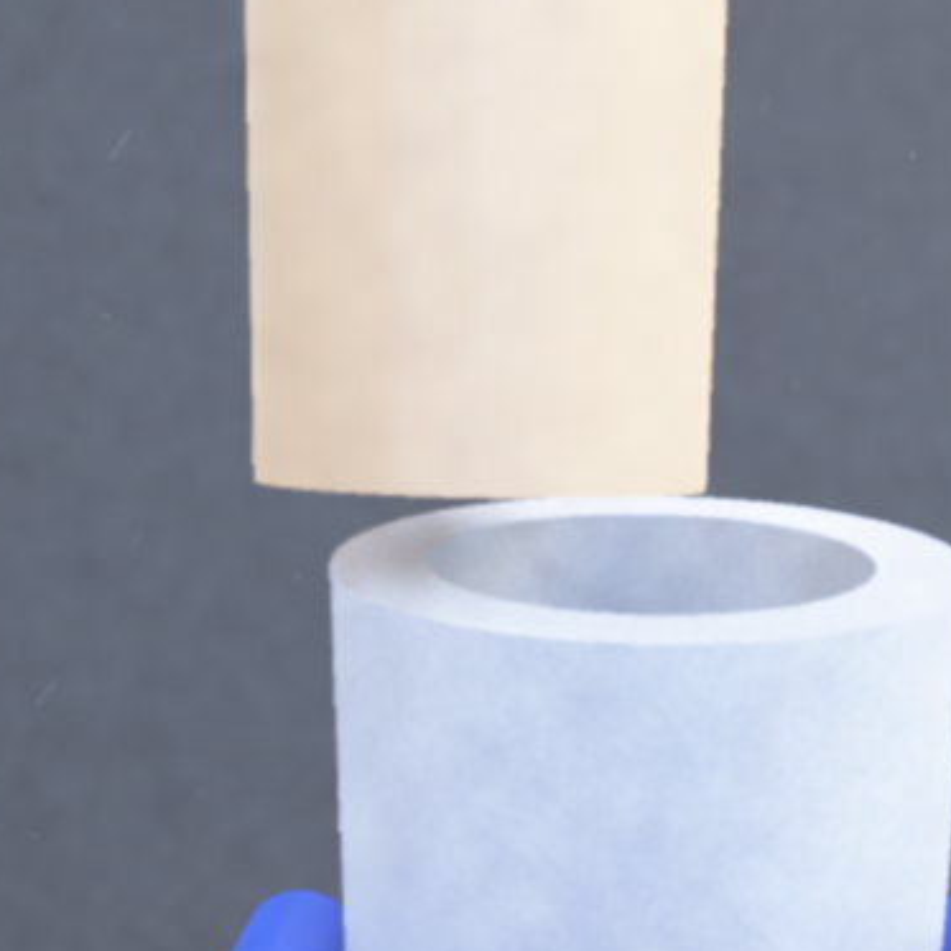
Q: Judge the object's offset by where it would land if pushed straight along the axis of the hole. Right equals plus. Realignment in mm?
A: 12 mm
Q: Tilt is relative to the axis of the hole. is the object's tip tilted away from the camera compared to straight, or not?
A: no
